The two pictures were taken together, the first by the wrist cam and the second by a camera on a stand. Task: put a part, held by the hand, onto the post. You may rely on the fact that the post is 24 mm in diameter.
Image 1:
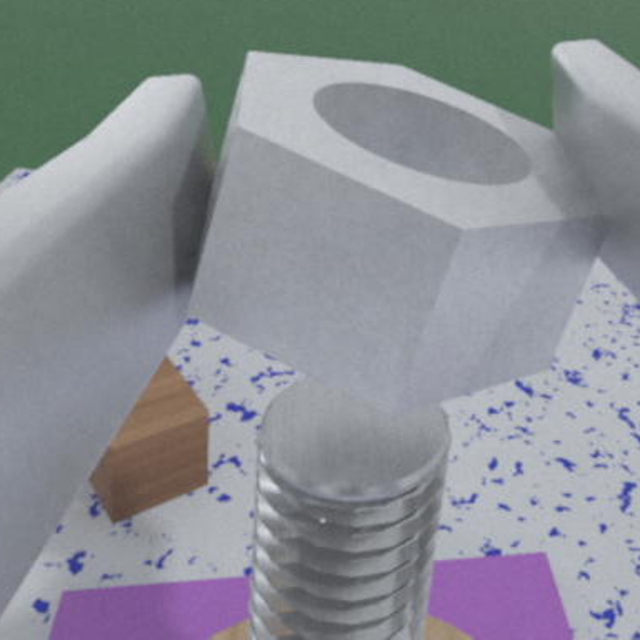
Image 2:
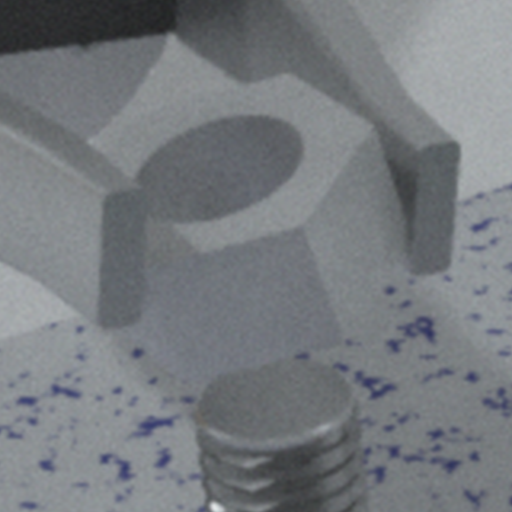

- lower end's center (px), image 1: (370, 288)
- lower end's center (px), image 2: (260, 284)
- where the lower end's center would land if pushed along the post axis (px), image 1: (357, 420)
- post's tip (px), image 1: (357, 421)

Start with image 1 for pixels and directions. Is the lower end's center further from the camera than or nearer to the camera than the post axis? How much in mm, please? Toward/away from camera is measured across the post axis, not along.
further, 0.2 mm
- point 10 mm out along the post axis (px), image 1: (363, 353)

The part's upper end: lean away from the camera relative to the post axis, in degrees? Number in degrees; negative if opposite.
1
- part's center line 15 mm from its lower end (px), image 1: (410, 173)
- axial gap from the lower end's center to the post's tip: 18.9 mm
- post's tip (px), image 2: (274, 397)
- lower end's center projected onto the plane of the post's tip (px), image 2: (275, 398)

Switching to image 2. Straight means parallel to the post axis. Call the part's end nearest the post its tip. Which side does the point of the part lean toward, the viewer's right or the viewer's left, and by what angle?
The viewer's right, 11°

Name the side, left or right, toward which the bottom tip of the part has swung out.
right
